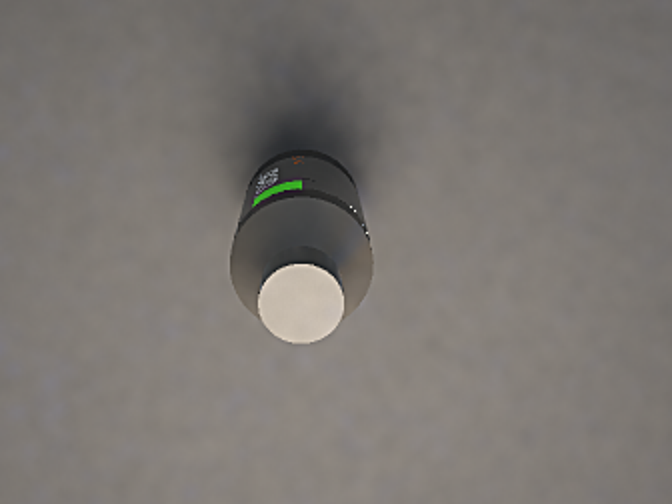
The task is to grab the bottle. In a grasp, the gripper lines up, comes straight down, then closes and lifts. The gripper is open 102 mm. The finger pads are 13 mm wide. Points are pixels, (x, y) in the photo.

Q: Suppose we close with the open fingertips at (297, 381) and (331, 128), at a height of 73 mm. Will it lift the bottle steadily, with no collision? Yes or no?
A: Yes
